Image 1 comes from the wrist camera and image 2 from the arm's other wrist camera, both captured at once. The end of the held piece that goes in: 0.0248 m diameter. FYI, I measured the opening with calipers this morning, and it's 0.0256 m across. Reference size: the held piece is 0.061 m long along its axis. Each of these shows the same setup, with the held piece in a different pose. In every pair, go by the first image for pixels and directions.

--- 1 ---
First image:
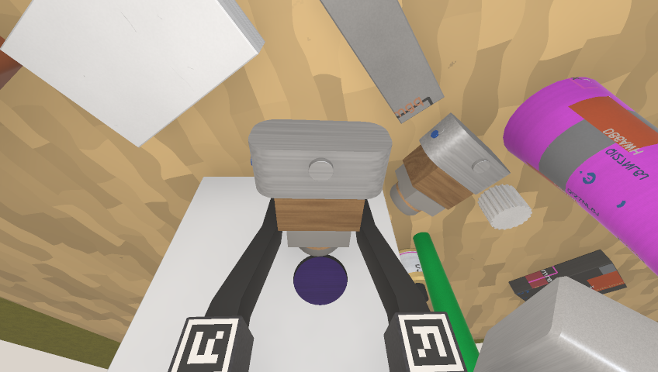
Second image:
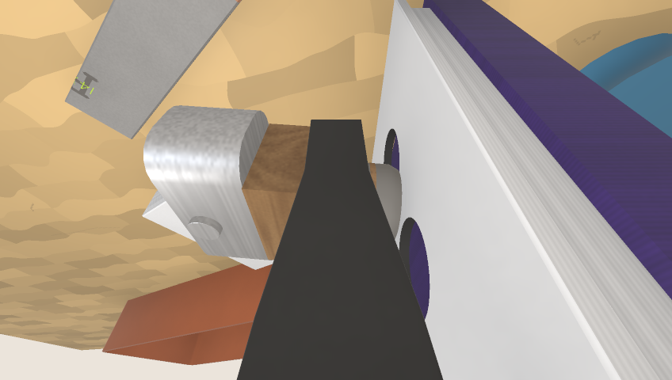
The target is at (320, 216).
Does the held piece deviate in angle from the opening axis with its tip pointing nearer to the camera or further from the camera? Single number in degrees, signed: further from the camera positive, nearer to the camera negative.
-4.8
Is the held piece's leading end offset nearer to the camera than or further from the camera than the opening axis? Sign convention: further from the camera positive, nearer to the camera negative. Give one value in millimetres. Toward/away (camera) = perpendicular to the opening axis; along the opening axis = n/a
-16
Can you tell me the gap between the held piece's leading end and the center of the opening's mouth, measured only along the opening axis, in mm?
1 mm

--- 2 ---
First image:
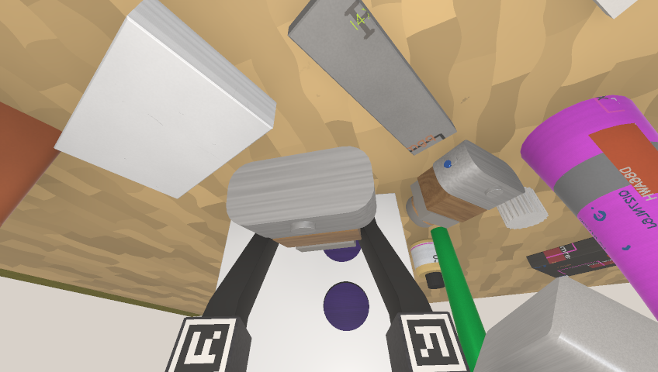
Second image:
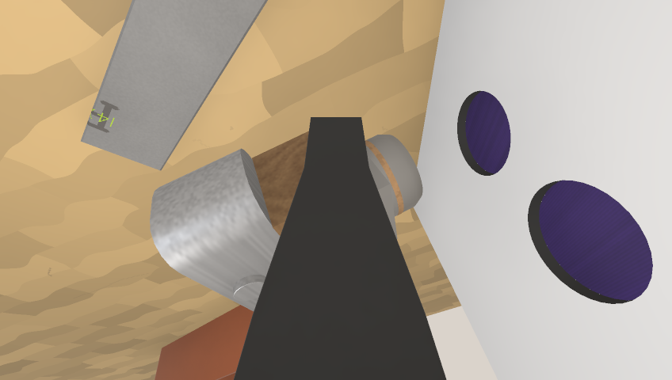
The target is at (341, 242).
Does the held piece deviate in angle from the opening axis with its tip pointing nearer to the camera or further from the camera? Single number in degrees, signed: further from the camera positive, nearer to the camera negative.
11.5
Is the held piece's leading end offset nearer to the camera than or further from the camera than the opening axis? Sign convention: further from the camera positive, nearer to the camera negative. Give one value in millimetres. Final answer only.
-1
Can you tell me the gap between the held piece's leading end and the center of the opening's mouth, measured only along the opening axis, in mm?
25 mm

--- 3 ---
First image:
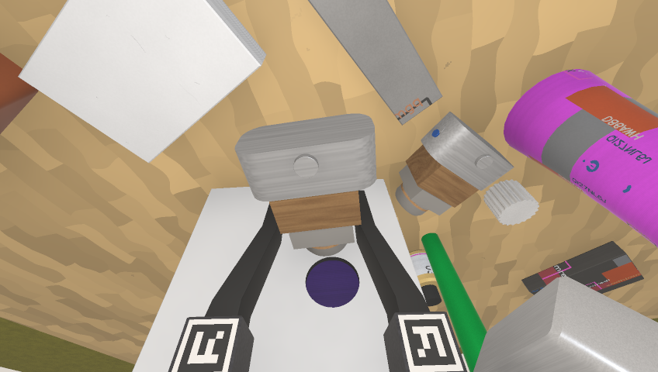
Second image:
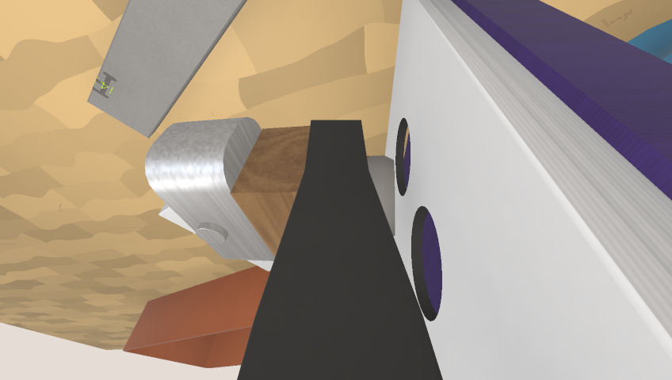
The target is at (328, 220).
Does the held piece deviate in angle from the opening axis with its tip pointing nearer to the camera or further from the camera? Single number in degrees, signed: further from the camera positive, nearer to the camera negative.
-5.1
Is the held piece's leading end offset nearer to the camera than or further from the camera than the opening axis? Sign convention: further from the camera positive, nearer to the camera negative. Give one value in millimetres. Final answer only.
-16
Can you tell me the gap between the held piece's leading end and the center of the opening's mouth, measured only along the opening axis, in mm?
4 mm

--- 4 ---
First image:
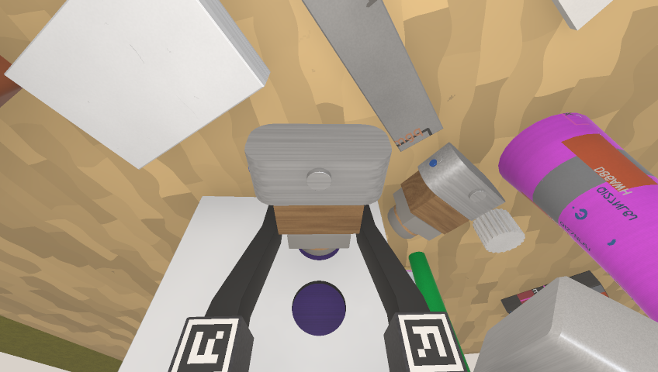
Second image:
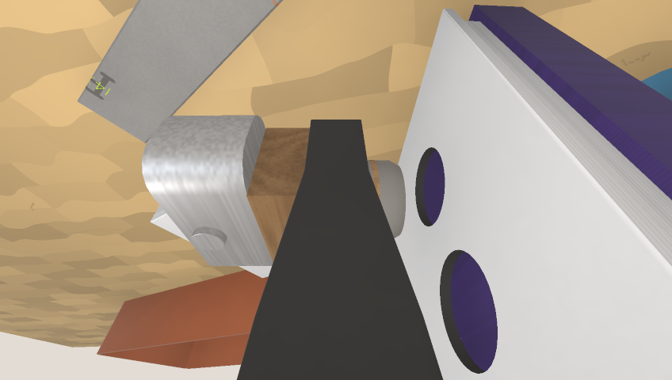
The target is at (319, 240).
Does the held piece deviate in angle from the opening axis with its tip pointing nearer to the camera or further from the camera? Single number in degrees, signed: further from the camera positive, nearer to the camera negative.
1.3
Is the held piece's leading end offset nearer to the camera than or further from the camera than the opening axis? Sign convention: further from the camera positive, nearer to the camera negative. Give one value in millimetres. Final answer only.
-6
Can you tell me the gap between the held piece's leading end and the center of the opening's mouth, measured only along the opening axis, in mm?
11 mm
